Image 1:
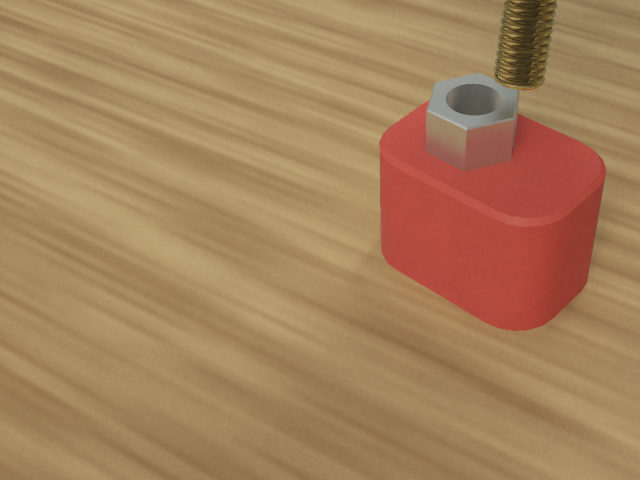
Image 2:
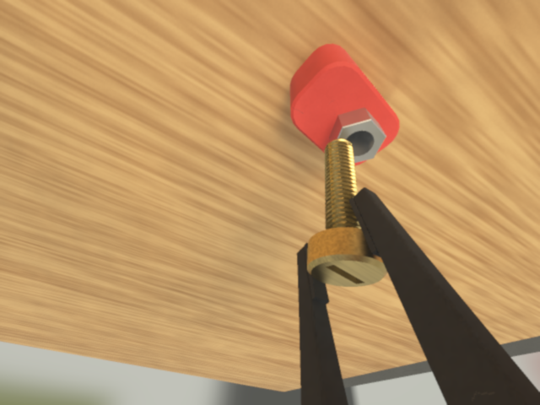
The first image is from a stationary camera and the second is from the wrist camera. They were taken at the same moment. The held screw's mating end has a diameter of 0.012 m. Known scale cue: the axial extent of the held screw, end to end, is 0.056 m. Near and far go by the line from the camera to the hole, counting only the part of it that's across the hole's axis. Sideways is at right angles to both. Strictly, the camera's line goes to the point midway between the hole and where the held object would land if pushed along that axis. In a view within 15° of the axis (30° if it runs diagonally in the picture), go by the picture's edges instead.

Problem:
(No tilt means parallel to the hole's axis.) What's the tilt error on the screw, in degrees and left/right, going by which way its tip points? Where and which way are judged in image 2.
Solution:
9° right
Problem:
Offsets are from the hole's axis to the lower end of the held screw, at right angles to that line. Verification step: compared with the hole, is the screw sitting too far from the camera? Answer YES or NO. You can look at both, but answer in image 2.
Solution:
NO
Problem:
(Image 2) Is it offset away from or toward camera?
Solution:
Toward
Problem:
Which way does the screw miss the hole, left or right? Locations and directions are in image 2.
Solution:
left
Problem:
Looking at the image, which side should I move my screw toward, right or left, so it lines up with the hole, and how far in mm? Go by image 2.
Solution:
Right, 8.6 mm
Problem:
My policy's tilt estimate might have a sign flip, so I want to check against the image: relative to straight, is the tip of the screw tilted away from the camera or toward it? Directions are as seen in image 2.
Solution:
The tip is tilted toward the camera.
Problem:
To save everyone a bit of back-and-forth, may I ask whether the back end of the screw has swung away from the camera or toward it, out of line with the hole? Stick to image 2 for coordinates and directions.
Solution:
Away
